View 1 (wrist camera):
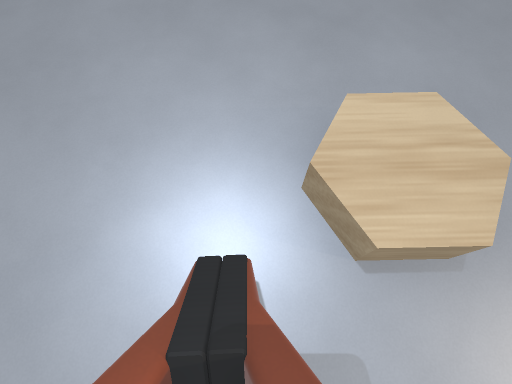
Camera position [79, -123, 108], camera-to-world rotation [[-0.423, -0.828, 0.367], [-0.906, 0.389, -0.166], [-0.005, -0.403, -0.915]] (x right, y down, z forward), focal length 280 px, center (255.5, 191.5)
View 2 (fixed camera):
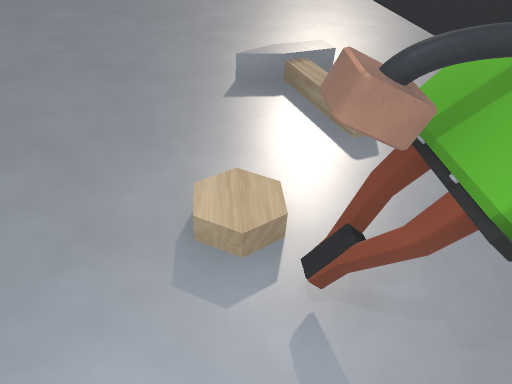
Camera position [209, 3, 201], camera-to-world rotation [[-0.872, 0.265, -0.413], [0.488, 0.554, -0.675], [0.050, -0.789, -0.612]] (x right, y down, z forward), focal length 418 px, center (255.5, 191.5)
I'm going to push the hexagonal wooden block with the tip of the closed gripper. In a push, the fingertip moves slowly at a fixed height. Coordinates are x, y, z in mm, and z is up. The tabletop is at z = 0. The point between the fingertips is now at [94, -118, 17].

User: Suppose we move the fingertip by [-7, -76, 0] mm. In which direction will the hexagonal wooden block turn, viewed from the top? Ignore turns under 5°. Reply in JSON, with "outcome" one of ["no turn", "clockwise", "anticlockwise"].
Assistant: {"outcome": "anticlockwise"}

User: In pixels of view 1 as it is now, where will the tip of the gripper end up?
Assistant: [431, 201]

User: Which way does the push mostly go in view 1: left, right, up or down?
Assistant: right

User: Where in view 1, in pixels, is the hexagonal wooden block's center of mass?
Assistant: [396, 174]

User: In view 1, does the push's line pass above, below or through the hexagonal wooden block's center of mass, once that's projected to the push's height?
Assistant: Below it

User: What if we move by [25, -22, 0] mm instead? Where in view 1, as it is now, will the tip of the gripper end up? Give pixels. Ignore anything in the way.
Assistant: [252, 184]

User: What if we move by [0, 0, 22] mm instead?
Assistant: [214, 265]

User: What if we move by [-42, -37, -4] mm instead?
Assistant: [396, 357]

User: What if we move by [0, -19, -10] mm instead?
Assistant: [276, 257]
